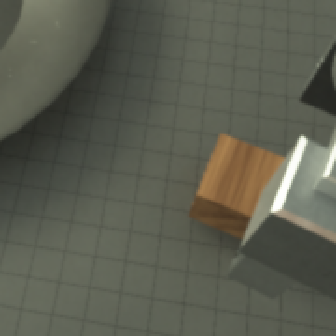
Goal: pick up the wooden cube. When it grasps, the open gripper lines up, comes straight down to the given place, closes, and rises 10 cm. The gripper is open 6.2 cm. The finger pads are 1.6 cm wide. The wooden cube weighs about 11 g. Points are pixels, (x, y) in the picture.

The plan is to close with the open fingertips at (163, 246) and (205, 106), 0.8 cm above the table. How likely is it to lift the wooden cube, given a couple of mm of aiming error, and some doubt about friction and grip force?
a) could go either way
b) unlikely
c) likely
a
